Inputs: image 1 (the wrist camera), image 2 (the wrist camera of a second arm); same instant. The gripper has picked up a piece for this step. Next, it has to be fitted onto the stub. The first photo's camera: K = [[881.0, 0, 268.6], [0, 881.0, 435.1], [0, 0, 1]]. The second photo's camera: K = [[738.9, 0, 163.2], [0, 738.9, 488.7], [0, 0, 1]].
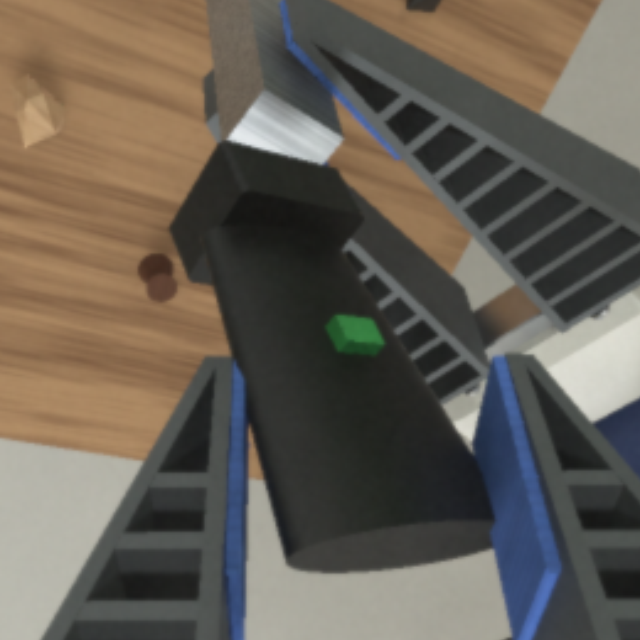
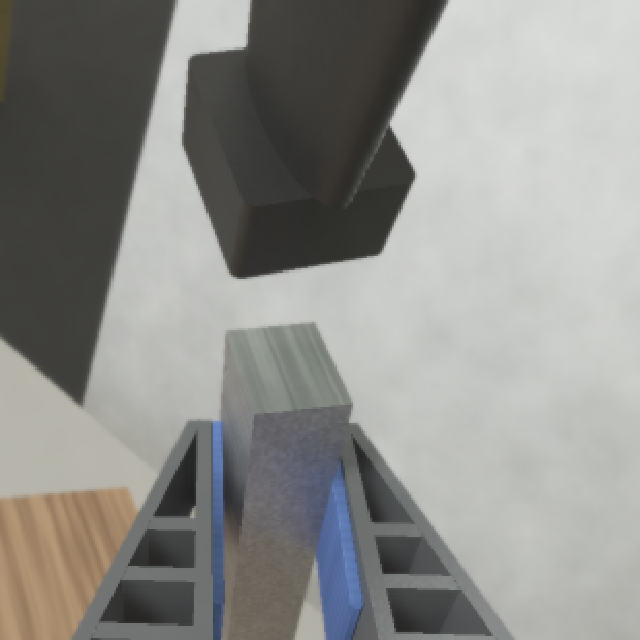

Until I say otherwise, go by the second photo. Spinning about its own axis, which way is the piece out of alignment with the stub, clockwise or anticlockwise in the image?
It's out anticlockwise.
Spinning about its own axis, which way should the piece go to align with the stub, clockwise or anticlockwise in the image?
It should go clockwise.
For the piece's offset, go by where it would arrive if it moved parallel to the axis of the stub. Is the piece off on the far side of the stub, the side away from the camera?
Yes
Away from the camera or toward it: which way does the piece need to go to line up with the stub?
toward
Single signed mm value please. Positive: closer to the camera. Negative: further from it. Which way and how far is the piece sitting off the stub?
-6
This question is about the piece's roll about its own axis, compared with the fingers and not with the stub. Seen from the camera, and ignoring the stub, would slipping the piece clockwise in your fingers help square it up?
No
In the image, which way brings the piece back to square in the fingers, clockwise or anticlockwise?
anticlockwise
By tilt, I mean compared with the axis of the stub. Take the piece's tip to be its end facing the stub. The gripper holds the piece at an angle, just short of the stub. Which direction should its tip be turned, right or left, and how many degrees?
Right, 6 degrees
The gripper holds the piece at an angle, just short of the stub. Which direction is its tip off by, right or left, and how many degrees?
Left, 6 degrees
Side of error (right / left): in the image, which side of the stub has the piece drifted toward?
Left
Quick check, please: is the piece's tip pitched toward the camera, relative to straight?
No
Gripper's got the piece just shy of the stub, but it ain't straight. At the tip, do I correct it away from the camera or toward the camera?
Toward
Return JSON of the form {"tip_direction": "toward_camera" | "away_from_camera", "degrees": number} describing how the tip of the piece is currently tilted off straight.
{"tip_direction": "away_from_camera", "degrees": 16}
